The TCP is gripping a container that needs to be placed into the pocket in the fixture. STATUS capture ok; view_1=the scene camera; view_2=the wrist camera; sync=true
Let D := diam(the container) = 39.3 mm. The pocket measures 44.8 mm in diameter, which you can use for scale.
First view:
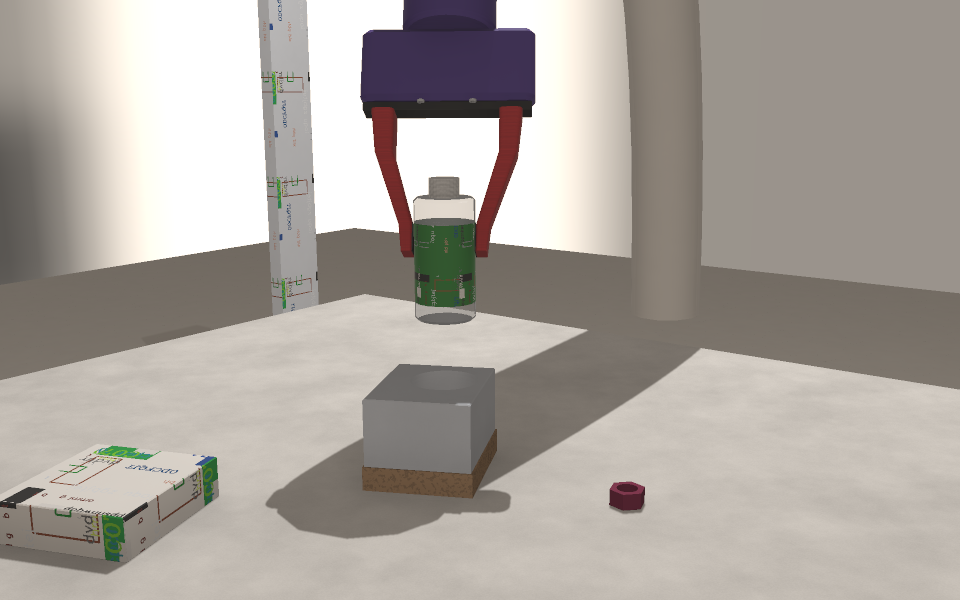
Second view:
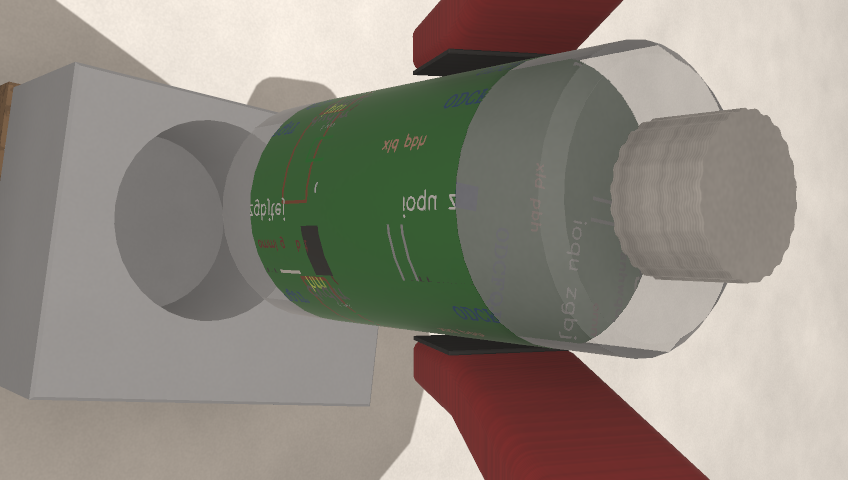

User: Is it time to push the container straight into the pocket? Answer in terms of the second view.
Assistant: Yes. It's lined up and straight, so push it straight in.
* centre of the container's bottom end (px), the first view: (445, 318)
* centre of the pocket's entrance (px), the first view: (444, 380)
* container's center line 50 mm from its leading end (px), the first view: (444, 242)
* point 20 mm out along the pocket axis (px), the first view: (443, 350)
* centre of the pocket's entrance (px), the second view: (213, 220)
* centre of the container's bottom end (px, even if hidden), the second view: (312, 211)
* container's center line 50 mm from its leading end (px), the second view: (497, 204)
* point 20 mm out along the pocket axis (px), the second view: (257, 219)
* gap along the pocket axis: 41.3 mm
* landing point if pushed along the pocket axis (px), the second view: (212, 214)
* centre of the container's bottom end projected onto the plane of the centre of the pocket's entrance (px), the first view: (446, 379)
